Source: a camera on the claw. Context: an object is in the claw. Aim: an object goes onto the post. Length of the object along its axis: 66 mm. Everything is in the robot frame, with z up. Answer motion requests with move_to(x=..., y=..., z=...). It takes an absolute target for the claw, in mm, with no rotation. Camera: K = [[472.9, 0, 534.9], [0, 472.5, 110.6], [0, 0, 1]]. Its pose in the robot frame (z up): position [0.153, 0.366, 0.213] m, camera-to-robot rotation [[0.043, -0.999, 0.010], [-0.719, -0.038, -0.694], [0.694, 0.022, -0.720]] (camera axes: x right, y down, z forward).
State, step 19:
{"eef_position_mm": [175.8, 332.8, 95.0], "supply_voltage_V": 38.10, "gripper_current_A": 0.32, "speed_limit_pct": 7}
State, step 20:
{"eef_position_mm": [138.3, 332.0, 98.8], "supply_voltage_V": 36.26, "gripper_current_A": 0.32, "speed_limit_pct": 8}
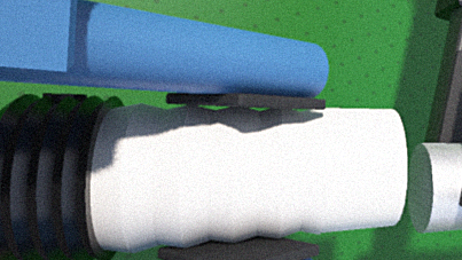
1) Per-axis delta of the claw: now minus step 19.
[-37.5, -0.8, 3.8]
